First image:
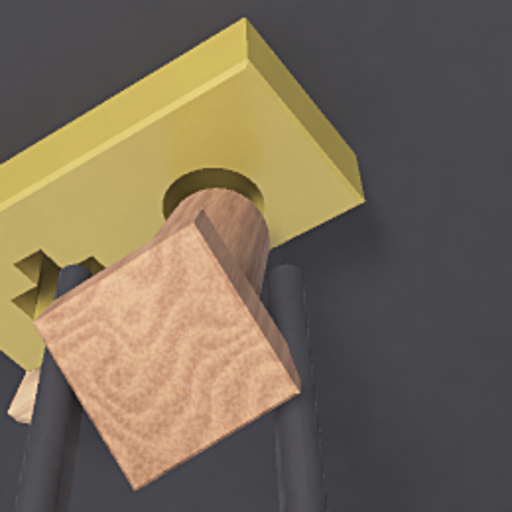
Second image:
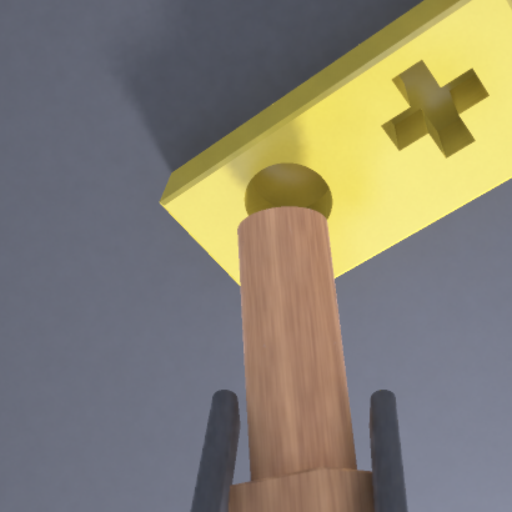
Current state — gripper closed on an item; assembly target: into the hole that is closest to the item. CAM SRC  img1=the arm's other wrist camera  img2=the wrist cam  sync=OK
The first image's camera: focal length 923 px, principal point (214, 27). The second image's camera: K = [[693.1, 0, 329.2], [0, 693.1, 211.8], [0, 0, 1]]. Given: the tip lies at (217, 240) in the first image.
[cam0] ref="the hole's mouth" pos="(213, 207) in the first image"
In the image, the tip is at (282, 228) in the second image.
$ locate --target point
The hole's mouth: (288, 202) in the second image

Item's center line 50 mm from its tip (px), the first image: (178, 325)
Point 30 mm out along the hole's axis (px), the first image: (213, 327)
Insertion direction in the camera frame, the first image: [0.00, -0.52, 0.85]
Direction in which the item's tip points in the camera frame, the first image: [0.11, 0.00, 0.99]
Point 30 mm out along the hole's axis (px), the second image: (280, 279)
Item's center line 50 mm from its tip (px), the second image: (303, 465)
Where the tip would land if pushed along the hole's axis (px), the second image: (285, 205)
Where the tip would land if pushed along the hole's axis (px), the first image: (217, 204)

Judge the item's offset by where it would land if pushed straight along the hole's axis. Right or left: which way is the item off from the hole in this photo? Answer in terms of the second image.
It's off to the left.

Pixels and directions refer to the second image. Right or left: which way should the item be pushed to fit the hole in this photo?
It should be pushed to the right.

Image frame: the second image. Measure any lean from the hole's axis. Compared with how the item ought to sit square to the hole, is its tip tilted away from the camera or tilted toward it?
Toward it

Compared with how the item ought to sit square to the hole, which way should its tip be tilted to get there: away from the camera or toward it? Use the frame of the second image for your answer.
Away from the camera

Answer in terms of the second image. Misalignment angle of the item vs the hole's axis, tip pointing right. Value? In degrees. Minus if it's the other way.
-9.8

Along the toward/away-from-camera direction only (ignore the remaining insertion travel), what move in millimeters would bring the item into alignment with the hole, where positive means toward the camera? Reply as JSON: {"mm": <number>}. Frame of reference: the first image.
{"mm": -0.8}

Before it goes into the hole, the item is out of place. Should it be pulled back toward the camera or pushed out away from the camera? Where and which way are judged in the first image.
Pushed out
